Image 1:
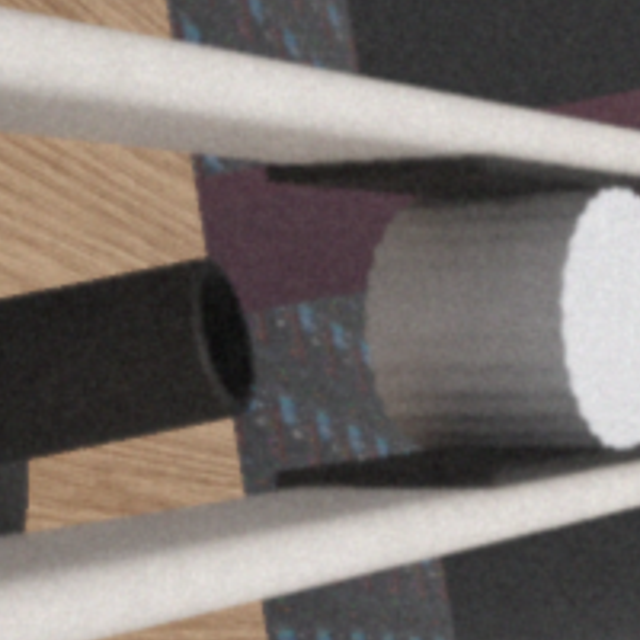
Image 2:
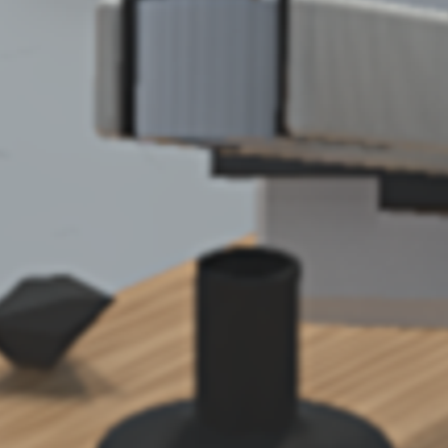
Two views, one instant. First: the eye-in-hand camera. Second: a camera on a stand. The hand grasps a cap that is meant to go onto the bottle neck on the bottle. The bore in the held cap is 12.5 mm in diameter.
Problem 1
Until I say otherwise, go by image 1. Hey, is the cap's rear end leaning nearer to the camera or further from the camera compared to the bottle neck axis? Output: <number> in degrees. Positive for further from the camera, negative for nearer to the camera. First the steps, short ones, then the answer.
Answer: If it were straight, the cap would be seen about 79° from end-on
It's seen about 59° from end-on
Its rear end leans 79 - 59 = 20° nearer to the camera, so its leading end points further from the camera
Answer: -20
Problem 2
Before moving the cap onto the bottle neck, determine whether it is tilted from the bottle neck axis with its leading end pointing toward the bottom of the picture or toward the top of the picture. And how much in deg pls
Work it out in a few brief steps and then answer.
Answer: Leading end at [436, 323]
10 mm back along its center line: [562, 320]
If it were straight, that would be at [573, 295]
The difference has a component of 21.4 px toward the bottom of the picture
At about 14.04 px/mm, that's 21.4 / 14.04 = 1.5 mm
Its rear end leans asin(1.5 / 10) = 9° that way, so its leading end points toward the top of the picture
Answer: 9° up
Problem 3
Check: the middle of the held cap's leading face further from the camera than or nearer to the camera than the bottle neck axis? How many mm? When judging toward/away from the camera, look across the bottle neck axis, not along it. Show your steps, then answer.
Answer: Image 1: leading end at [436, 323], bottle neck at [226, 336]
Image 2: leading end at [223, 140], bottle neck at [248, 262]
Let g be the gap along the axis, d the offset away from image 1's camera, and s the offset downward in image 1
s ≈ 2.1 mm
In image 1 it looks 14.1 mm out along the axis: 0.96 g + 0.29 d = 14.1
In image 2 it looks 12.9 mm out along the axis: 0.94 g - 0.32 d + 0.15 s = 12.9
Solving: g = 14.1 mm, d = 2.0 mm
Answer: 2.0 mm further
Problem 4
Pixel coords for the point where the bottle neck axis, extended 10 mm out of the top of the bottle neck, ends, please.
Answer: [366, 307]
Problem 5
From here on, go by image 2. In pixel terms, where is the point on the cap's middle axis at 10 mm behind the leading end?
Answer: [225, 47]
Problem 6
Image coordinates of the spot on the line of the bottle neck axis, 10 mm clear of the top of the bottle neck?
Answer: [249, 174]
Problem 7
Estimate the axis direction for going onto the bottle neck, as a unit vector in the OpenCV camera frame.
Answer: [-0.04, 0.95, 0.32]
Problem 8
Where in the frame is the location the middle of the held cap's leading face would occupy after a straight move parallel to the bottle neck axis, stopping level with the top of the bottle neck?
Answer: [222, 265]
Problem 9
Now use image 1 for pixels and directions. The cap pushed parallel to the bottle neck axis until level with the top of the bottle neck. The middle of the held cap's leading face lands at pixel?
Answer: [241, 363]
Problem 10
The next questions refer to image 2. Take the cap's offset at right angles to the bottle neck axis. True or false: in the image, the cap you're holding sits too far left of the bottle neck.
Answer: True
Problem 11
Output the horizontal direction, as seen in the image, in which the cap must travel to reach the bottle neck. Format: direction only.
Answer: right
